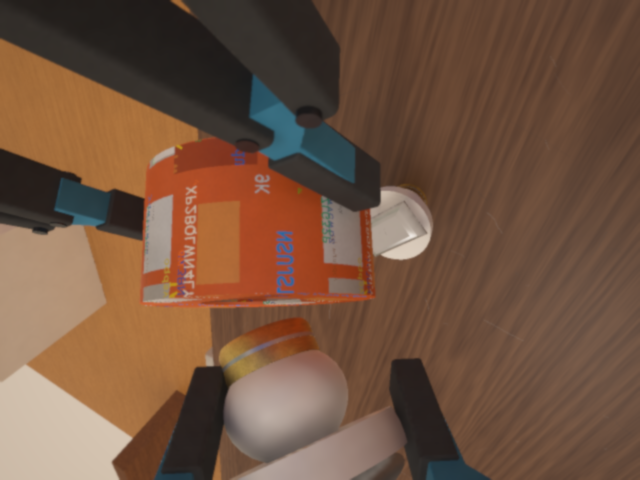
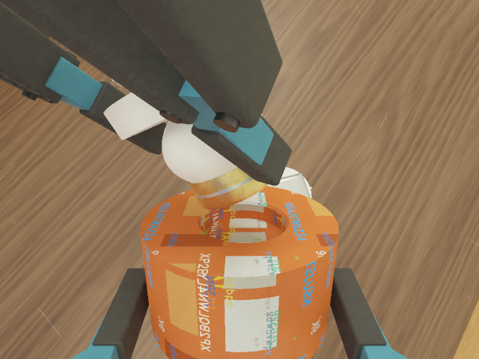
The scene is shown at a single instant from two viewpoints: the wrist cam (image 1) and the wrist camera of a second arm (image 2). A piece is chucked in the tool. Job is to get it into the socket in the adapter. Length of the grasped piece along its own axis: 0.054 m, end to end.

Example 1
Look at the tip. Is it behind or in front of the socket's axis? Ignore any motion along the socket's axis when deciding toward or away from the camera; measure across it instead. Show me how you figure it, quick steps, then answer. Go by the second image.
The second image: tip at (238, 189), socket at (243, 219)
The first image: tip at (263, 337), socket at (255, 302)
Let g be the gap along the axis, d the offset away from the second image's camera, and s the offset to the right in the second image
s ≈ -2.0 mm
In the second image it looks 10.9 mm out along the axis: 0.89 g + 0.45 d = 10.9
In the first image it looks 2.7 mm across the axis (right is positive): 0.73 d - 0.69 s = 2.7
Solving: g = 11.3 mm, d = 1.8 mm
So: Behind
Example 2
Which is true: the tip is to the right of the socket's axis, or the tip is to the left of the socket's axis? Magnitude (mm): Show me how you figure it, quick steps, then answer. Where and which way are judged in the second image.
Tip at (238, 189), socket at (243, 219)
Gap along the axis ≈ 11.3 mm
Pushed straight in, it lands at (238, 217)
Its miss has a component of 5.2 px to the left
Scale that way ≈ 2.61 px/mm
Offset = 5.2 / 2.61 = 2.0 mm
So: Left, 2.0 mm
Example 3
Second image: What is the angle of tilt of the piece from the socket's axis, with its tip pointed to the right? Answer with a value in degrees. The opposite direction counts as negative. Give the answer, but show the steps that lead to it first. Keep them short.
Tip at (238, 189)
10 mm back along its center line: (226, 165)
If it were straight, that would be at (238, 163)
The difference has a component of 11.2 px to the left
At about 2.75 px/mm, that's 11.2 / 2.75 = 4.1 mm
Its back end leans asin(4.1 / 10) = 24° that way, so its tip points to the right
So: +24
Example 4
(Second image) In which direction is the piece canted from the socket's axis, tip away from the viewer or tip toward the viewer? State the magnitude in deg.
Toward, 3°
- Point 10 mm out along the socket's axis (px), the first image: (255, 333)
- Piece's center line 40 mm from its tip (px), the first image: (311, 469)
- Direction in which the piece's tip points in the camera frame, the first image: [-0.39, -0.84, 0.38]
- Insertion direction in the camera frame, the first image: [-0.03, -0.98, 0.20]
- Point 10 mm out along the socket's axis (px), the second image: (243, 194)
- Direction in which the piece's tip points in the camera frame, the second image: [0.41, 0.88, 0.25]
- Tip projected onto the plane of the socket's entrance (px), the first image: (263, 301)
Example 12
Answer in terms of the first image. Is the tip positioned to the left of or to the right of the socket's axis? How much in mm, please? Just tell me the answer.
Right, 2.7 mm
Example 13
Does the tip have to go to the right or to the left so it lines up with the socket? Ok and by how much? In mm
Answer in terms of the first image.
Left, 2.7 mm
